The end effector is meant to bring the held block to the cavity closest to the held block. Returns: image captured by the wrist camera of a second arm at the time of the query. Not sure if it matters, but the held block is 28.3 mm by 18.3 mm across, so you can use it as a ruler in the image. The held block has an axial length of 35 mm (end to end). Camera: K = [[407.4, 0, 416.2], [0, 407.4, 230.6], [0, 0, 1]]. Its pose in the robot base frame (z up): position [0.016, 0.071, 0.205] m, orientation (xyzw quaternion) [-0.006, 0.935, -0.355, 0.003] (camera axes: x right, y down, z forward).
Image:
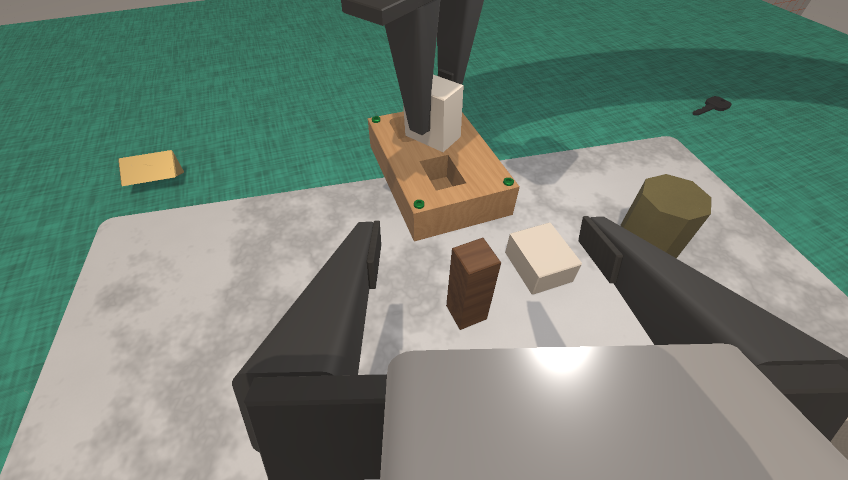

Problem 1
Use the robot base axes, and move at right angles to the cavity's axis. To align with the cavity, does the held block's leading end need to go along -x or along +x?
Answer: -x

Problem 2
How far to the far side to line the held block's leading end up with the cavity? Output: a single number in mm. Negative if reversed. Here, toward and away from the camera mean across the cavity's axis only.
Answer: 3.2

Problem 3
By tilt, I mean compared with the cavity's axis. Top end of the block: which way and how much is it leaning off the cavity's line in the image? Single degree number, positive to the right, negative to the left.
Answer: -2°

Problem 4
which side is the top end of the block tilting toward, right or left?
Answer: left

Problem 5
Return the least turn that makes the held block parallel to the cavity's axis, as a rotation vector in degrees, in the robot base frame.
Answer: [1, -2, 0]

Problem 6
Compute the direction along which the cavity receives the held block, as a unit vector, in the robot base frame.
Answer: [0.00, 0.00, -1.00]

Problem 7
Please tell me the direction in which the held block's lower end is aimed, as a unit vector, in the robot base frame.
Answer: [-0.03, -0.02, -1.00]

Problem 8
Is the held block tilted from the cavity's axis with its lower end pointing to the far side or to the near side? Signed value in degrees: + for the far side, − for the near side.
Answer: 1

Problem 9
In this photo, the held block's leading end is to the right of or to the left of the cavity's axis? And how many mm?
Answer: left, 7.0 mm

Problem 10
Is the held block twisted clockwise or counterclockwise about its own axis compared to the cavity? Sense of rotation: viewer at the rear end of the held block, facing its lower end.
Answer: counterclockwise

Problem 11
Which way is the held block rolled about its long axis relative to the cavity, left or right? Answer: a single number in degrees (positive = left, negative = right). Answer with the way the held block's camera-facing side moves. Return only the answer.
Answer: -33

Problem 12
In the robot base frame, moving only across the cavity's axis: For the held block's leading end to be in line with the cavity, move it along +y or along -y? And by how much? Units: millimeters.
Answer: -y, 2.9 mm

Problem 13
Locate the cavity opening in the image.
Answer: [442, 171]

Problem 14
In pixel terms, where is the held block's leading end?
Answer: [432, 136]

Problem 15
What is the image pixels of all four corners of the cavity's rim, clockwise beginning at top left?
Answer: [419, 161], [448, 154], [466, 183], [435, 190]

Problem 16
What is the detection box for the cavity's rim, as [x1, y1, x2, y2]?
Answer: [419, 154, 466, 190]

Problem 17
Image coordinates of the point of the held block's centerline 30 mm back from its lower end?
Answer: [432, 92]

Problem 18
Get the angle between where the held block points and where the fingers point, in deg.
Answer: 2 degrees

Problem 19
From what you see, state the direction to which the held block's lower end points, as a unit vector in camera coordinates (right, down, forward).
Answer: [0.04, 0.65, 0.76]

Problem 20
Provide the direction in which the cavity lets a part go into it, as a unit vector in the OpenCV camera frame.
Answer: [0.00, 0.66, 0.75]

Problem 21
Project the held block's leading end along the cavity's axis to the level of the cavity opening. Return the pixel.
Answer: [431, 174]
